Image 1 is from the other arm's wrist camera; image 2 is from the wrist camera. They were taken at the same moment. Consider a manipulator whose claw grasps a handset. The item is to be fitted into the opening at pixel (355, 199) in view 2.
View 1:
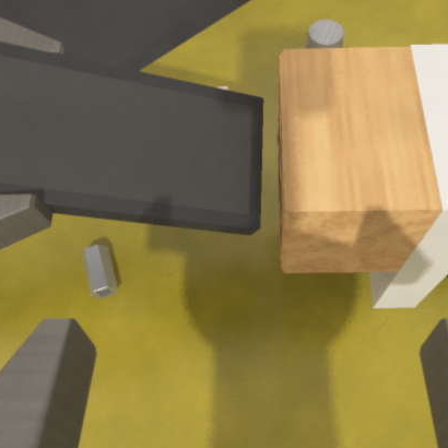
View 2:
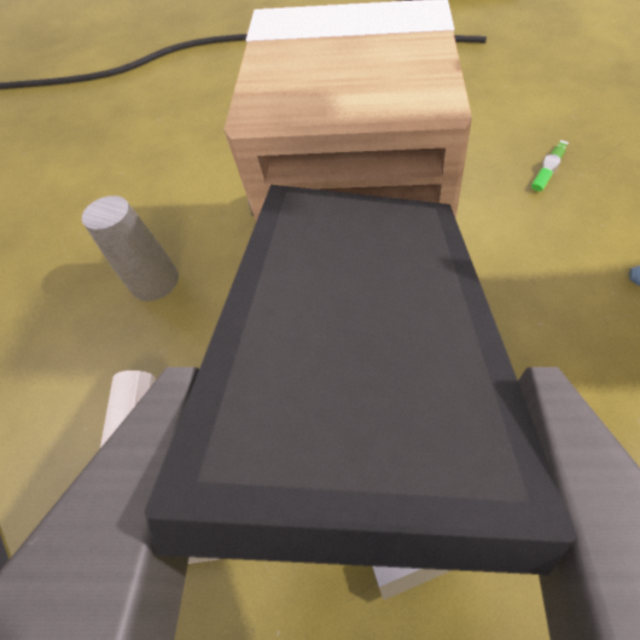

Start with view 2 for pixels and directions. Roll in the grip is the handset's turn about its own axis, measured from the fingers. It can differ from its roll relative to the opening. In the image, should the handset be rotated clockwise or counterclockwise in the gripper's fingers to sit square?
counterclockwise

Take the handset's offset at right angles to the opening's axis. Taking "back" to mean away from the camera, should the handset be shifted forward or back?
back

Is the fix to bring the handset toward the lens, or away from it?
Away from the lens, 5.2 mm.

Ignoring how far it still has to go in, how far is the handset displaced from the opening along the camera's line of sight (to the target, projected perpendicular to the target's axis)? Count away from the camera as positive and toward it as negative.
-5.2 mm

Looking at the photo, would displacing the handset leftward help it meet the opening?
Yes

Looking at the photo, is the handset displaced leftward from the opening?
No

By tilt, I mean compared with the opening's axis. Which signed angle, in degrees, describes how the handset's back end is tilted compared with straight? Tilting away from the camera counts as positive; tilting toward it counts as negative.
-21°

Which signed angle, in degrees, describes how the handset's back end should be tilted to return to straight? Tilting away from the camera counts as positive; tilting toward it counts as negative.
+21°

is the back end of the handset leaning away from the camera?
no

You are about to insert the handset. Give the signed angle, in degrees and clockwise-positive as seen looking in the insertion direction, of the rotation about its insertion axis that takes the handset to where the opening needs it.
-10°

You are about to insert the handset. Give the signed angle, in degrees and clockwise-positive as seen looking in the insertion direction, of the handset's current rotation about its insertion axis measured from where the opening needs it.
+10°

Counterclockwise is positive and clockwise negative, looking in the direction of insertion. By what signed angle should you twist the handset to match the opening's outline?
+10°
